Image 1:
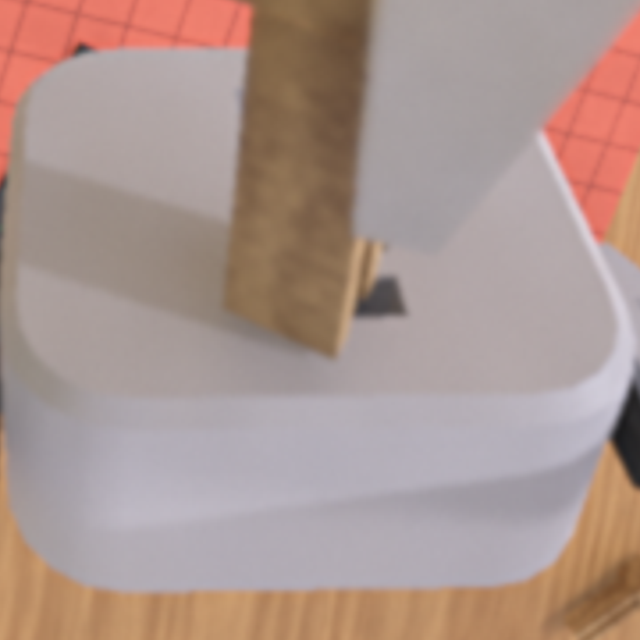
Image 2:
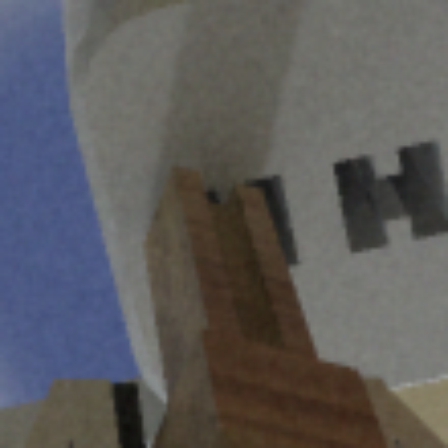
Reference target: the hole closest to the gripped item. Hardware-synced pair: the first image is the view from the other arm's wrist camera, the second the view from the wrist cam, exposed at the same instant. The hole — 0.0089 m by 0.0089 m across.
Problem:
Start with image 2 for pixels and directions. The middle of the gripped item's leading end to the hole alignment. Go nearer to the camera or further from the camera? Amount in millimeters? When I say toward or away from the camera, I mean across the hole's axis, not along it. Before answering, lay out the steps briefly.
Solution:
Image 2: tip at x=201, y=216, hole at x=239, y=231
Image 1: tip at x=300, y=291, hole at x=328, y=263
Let g be the gap along the axis, d the offset away from image 2's camera, and s the offset to the right in image 2
s ≈ -2.7 mm
In image 2 it looks -2.0 mm out along the axis: 0.52 g + 0.86 d + 0.02 s = -2.0
In image 1 it looks -1.5 mm across the axis (right is positive): 0.95 d - 0.33 s = -1.5
Solving: g = 0.4 mm, d = -2.5 mm
=> further, 2.5 mm

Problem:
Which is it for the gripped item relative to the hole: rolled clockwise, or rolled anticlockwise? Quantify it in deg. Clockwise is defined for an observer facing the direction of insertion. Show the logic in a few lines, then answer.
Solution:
Across its tip, its midline runs from x=158, y=204 to x=245, y=228
Matched to the hole, that would run from x=156, y=226 to x=247, y=206
So it's rolled about 31° clockwise
=> clockwise, 31 degrees

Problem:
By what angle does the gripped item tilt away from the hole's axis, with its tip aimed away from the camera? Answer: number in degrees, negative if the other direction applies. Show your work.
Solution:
Tip at x=201, y=216
20 mm back along its center line: x=236, y=358
If it were straight, that would be at x=236, y=358
The difference has a component of 0.0 px further from the camera
At about 12.11 px/mm, that's 0.0 / 12.11 = 0.0 mm
Its tail end leans asin(0.0 / 20) = 0° that way
=> 0

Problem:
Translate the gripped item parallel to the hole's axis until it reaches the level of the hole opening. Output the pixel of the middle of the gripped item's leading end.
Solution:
x=201, y=213

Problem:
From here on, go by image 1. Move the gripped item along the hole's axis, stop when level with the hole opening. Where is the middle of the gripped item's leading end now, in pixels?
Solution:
x=299, y=297

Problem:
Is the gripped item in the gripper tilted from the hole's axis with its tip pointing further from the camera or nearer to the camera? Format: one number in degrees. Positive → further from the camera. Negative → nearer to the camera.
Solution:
0
